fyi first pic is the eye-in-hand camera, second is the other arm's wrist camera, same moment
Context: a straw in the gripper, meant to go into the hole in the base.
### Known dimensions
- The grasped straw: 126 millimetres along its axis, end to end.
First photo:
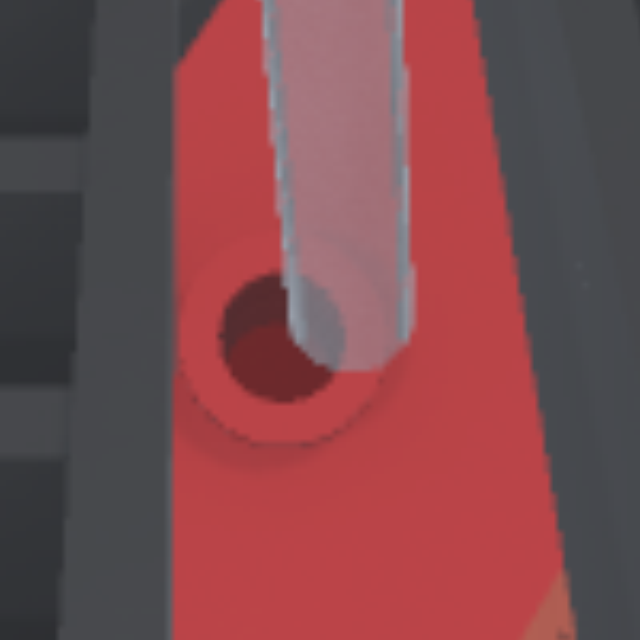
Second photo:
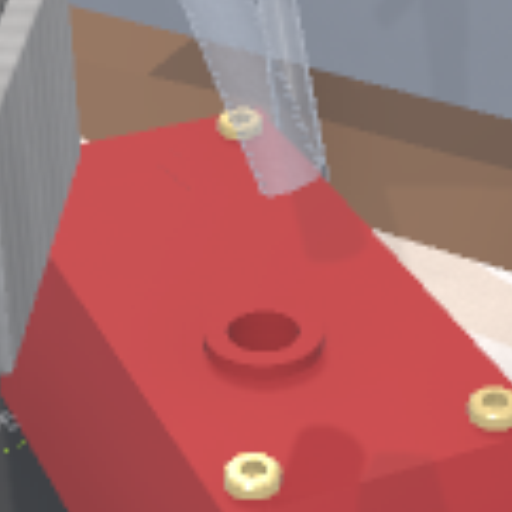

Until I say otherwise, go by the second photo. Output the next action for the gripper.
Swing the straw's top 22 deg right and 10 deg towards the camera, pivoting on its tip. Shift the straw 3.5 mm left and 3.0 mm towards the camera. Then push it straight in.
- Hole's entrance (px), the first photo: (282, 336)
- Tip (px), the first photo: (351, 316)
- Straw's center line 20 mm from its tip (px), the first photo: (340, 145)
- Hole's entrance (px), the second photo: (263, 331)
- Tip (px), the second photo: (291, 180)
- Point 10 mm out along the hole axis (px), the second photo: (263, 267)
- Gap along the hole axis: 21.4 mm
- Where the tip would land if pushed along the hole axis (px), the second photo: (289, 318)
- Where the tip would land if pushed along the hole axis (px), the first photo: (340, 355)
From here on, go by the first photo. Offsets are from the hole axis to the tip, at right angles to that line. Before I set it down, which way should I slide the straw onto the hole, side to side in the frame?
Left
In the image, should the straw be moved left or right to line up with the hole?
Left
